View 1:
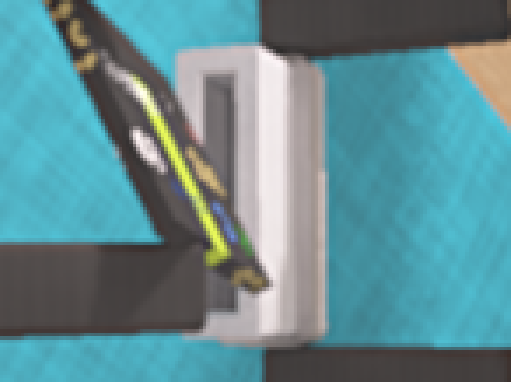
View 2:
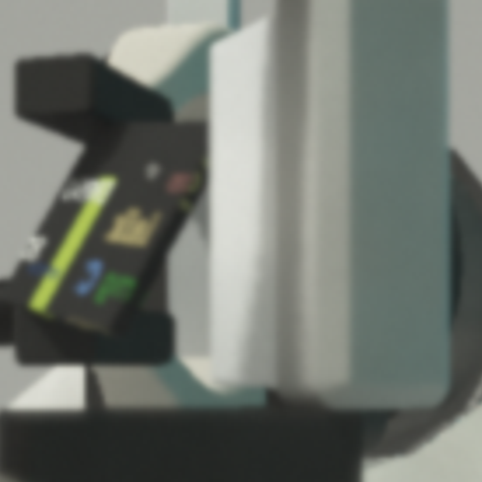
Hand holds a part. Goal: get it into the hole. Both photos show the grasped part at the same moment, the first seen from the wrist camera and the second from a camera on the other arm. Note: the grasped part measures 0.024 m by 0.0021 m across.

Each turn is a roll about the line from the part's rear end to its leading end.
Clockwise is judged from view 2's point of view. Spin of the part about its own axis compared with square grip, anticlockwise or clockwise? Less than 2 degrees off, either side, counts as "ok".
Clockwise
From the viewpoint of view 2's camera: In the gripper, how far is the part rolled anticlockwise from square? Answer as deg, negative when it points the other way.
-28
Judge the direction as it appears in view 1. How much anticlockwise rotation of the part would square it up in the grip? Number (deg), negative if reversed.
-28
